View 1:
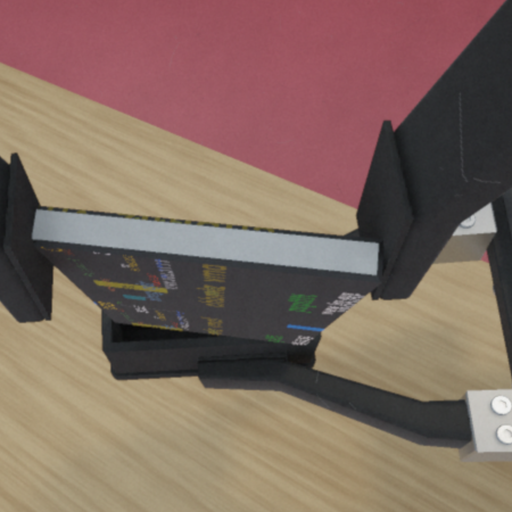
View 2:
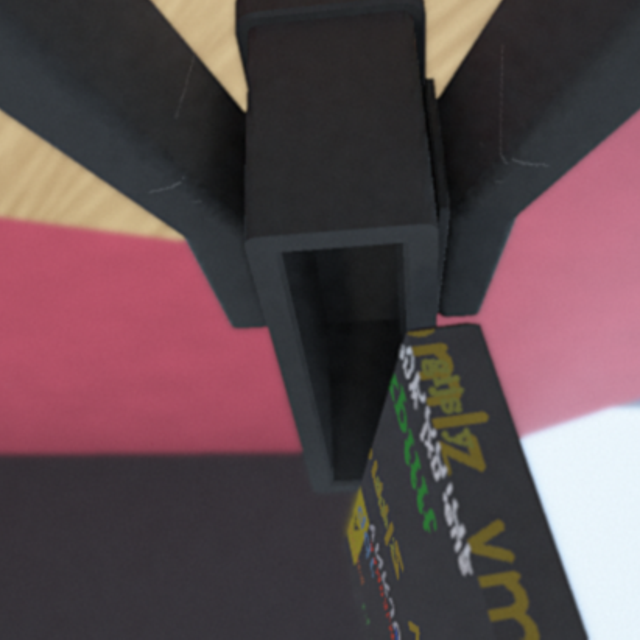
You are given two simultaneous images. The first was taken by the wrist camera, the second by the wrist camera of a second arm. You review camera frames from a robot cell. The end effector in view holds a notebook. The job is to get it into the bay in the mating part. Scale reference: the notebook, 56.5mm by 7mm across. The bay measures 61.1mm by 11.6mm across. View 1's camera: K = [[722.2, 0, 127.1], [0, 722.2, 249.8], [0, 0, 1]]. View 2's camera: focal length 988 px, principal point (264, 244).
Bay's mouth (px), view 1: (208, 318)
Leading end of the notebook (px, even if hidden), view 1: (209, 322)
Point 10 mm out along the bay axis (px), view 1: (207, 308)
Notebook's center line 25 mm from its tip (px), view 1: (208, 310)
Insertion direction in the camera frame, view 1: [0.12, 0.39, 0.91]
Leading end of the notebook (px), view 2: (396, 449)
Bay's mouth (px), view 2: (360, 391)
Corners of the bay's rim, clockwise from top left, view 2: (280, 254), (403, 245), (413, 480), (333, 484)
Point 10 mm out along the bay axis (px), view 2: (365, 470)
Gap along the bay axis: 8 mm
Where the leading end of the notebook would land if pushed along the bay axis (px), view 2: (391, 388)
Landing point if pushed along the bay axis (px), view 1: (210, 329)

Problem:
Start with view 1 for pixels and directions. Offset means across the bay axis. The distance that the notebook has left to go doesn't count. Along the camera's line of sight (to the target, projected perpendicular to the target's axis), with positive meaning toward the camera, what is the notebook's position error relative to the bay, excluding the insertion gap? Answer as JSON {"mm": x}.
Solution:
{"mm": 4}

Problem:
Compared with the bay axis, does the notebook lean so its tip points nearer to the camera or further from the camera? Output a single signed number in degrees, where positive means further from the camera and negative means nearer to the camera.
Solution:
10

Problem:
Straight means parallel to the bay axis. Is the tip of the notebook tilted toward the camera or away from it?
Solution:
away

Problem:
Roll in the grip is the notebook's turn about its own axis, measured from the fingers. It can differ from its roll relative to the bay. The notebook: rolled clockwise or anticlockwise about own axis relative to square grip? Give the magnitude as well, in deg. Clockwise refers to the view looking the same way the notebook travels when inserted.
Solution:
10 deg clockwise

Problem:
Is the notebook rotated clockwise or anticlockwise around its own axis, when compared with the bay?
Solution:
Clockwise

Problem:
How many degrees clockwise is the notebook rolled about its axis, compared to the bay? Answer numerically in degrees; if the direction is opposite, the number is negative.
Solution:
10

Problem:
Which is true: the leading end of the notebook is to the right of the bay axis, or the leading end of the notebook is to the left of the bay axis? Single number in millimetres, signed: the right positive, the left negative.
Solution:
0

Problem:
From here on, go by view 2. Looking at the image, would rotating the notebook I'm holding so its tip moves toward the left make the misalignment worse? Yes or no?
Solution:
Yes

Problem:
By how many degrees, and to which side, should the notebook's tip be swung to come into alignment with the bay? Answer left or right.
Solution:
10 degrees, right
